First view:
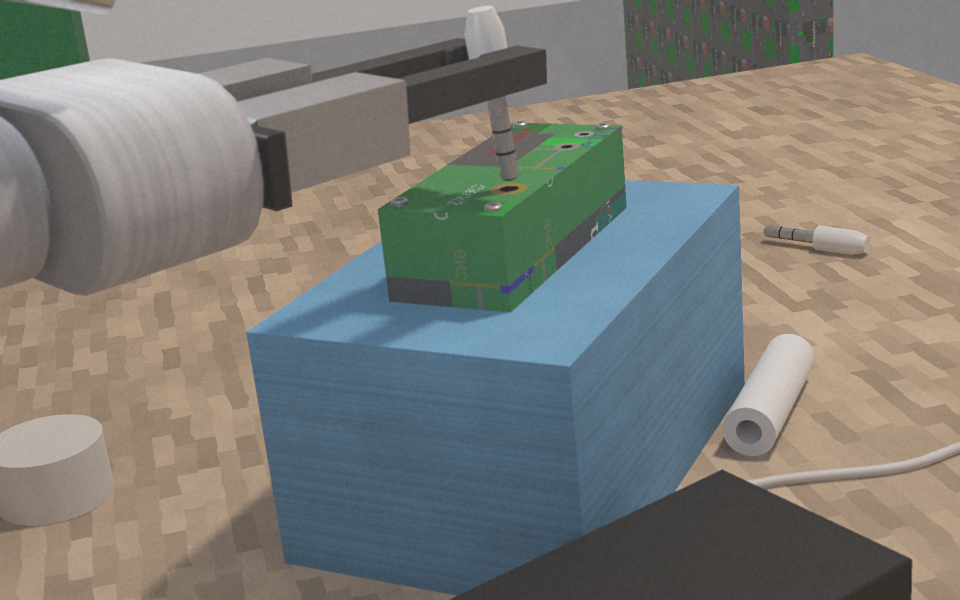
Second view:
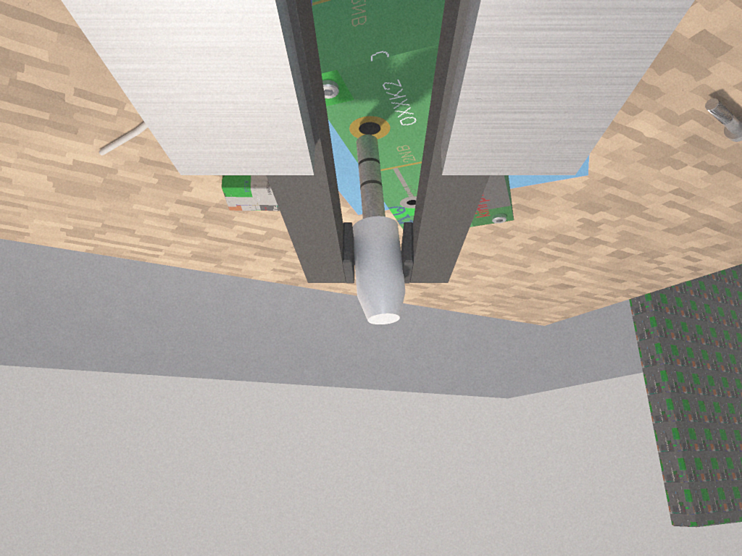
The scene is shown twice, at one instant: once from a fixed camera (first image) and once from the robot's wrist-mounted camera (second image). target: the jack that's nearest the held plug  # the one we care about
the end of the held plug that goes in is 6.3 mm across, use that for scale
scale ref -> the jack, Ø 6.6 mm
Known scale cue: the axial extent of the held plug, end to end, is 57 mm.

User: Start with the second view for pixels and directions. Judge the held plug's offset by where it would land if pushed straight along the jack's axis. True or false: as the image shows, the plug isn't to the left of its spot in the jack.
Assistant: False
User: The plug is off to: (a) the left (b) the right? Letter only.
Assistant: a
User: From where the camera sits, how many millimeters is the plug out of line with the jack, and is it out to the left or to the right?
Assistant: 1 mm, to the left
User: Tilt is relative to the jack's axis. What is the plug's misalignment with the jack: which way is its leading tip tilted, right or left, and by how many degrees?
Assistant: Left, 3 degrees
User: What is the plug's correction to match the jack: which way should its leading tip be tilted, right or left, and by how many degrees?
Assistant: Right, 3 degrees
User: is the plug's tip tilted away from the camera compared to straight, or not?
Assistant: yes
